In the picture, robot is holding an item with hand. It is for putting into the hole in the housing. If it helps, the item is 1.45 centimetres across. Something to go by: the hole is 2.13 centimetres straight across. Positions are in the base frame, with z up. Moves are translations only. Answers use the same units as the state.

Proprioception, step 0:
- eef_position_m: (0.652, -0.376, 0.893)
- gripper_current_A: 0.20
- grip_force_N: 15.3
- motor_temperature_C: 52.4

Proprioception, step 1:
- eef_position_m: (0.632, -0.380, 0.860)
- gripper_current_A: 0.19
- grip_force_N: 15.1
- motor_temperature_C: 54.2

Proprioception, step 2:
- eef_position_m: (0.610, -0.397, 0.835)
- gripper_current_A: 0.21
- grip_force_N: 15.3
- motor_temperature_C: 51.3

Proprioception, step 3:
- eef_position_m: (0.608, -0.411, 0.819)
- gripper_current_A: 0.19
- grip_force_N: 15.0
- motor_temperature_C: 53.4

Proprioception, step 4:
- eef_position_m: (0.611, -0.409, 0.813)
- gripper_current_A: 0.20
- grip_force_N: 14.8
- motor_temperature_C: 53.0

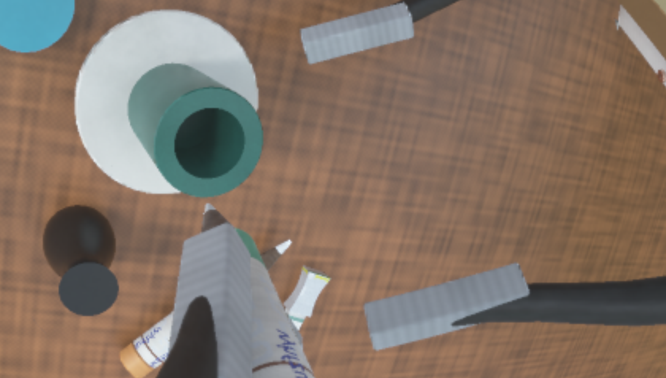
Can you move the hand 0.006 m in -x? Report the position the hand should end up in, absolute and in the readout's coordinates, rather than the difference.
(0.605, -0.409, 0.813)
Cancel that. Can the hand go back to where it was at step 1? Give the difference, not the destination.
(0.021, 0.029, 0.047)
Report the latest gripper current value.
0.20 A
